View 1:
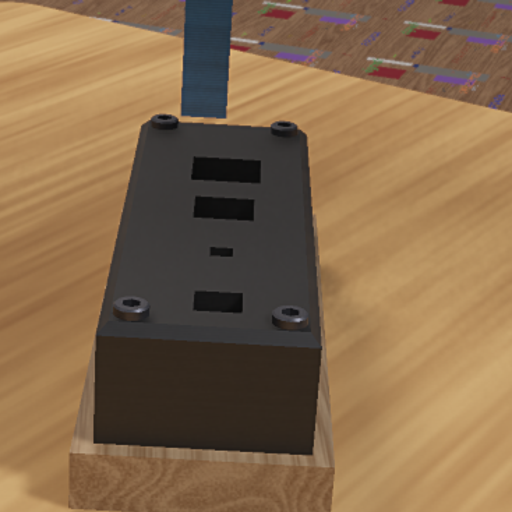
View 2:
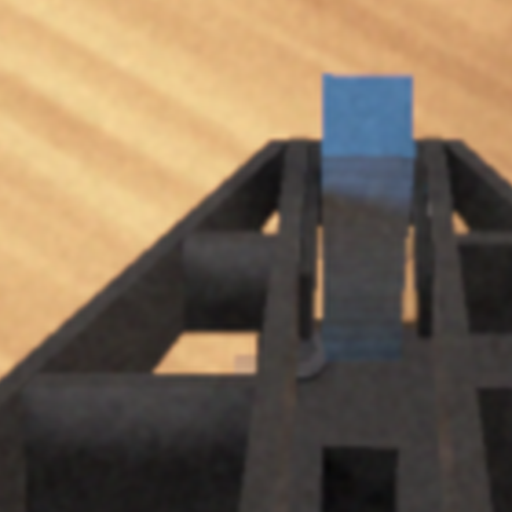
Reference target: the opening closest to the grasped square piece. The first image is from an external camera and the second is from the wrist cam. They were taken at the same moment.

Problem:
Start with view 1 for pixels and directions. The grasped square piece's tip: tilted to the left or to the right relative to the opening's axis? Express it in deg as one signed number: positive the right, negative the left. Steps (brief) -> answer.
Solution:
Tip at (203, 110)
10 mm back along its center line: (206, 51)
If it were straight, that would be at (206, 51)
The difference has a component of 0.0 px to the right
At about 6.16 px/mm, that's 0.0 / 6.16 = 0.0 mm
Its upper end leans asin(0.0 / 10) = 0° that way
Final answer: 0
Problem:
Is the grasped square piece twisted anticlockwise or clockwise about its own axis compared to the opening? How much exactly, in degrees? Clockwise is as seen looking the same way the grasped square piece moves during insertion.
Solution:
Anticlockwise, 1°
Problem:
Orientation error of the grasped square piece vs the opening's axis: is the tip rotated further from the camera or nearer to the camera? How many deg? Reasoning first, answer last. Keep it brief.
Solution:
If it were straight, the grasped square piece would be seen about 72° from end-on
It's seen about 72° from end-on
Its upper end leans 72 - 72 = 0°
Final answer: 0°
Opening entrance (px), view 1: (218, 301)
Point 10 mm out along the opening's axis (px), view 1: (221, 248)
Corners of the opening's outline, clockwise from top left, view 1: (194, 290), (242, 293), (242, 313), (192, 310)
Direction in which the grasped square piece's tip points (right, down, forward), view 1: [-0.06, 0.90, 0.43]
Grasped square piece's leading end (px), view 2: (361, 323)
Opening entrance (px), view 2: (359, 485)
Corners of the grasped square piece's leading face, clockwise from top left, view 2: (323, 286), (399, 287), (400, 360), (322, 359)
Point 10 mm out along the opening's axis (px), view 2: (360, 453)
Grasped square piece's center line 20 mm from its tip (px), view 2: (364, 232)
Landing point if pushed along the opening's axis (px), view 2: (357, 448)
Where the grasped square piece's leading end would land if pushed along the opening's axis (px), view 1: (194, 300)
